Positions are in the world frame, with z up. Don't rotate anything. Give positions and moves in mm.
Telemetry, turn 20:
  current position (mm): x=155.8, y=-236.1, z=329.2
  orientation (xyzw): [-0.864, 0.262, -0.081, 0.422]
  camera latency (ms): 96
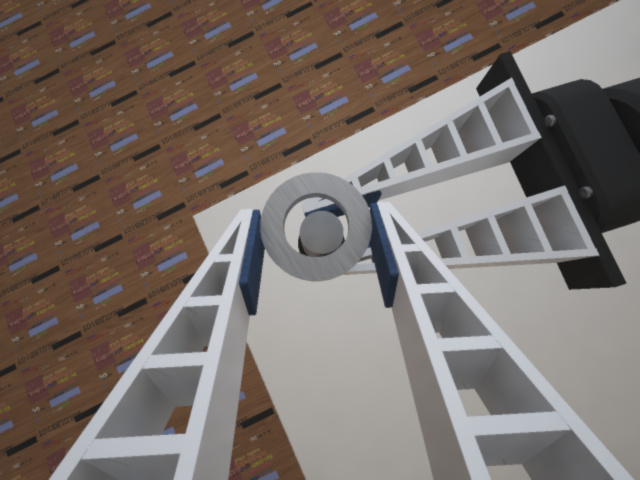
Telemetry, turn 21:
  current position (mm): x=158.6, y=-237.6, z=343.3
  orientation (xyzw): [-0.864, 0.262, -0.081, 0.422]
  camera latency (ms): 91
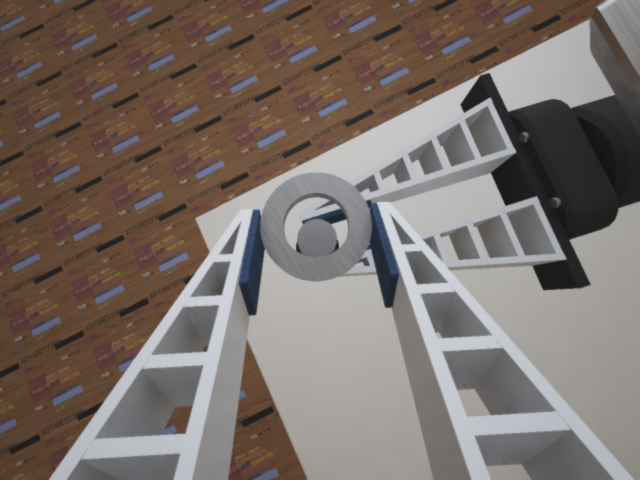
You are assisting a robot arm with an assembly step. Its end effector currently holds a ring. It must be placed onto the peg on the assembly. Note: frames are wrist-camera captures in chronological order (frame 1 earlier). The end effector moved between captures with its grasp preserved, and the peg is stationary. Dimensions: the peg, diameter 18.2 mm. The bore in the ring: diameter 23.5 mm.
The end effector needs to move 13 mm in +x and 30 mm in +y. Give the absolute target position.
x=171.6, y=-207.6, z=343.3

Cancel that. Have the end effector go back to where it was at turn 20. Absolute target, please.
x=155.8, y=-236.1, z=329.2
